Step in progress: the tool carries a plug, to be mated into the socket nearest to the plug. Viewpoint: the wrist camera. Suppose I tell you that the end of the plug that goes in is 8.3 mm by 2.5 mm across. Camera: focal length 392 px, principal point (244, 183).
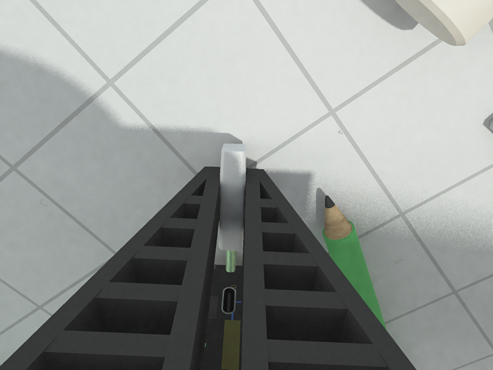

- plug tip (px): (230, 265)
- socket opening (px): (228, 300)
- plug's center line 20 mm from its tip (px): (232, 195)
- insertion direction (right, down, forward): [-0.05, 0.86, 0.51]
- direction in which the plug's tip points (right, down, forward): [-0.03, 0.96, 0.27]
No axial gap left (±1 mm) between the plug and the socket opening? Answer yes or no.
no
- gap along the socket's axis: 7.4 mm
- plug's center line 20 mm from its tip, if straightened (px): (233, 204)
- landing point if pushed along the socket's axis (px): (230, 285)
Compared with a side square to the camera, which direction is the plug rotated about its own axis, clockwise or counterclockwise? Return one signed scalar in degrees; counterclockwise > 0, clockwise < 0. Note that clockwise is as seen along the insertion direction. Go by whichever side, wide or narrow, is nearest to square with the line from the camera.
-2
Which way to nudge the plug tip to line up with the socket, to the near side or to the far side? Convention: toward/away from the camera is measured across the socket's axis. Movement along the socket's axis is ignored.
near side
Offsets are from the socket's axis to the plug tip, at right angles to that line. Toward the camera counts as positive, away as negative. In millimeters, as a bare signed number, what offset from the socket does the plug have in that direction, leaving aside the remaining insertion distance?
-5.5
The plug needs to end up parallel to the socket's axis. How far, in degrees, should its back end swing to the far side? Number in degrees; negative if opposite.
-15
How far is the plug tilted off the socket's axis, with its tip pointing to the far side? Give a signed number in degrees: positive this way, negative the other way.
-15
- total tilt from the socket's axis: 15 degrees
